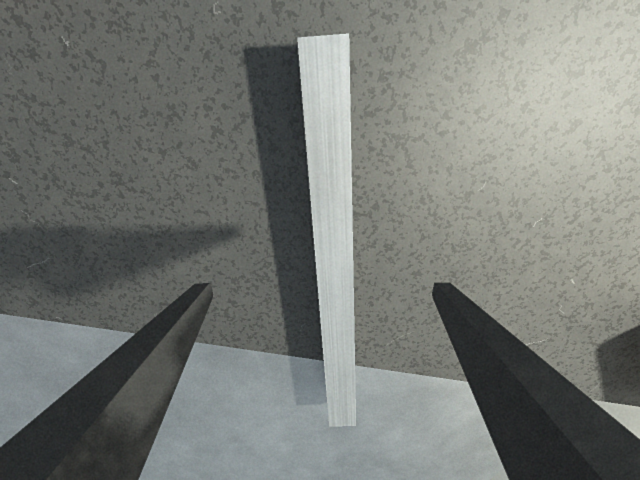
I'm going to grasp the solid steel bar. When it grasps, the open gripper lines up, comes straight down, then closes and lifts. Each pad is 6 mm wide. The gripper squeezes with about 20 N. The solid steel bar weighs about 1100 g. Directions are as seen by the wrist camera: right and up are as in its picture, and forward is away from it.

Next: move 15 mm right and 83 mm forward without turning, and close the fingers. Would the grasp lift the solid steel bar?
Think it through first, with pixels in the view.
Open fingertips: [286, 266] and [405, 266]
Their height above the table: 11 mm
Way in: clear.
The fingers overlap it by 17 mm from their tips.
Width at the pads: 19 mm
Once gripped, the pads press on it head-on.
Weight: about 1100 g
Center of mass: [335, 278], 7 mm horizontally from the middle of where it's gripped
The pads can hold that.
Answer: Yes

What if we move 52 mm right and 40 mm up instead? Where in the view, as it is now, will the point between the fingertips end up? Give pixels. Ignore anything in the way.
[481, 165]

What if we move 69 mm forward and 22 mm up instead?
[321, 229]

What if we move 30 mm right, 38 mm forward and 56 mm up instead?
[388, 151]

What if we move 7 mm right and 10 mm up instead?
[343, 259]

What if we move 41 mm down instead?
[322, 413]

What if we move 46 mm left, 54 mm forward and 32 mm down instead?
[230, 333]

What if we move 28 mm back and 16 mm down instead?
[323, 377]

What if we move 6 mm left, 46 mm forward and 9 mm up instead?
[308, 253]
